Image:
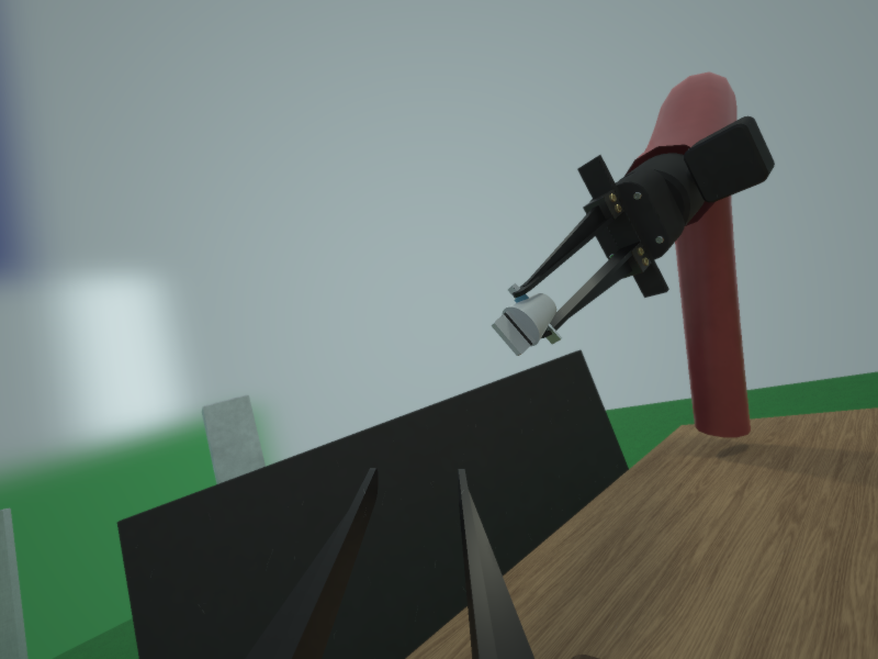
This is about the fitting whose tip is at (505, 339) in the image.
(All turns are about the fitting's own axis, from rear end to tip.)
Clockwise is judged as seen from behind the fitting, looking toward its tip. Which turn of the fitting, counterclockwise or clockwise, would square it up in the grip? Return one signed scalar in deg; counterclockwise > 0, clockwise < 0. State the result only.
16
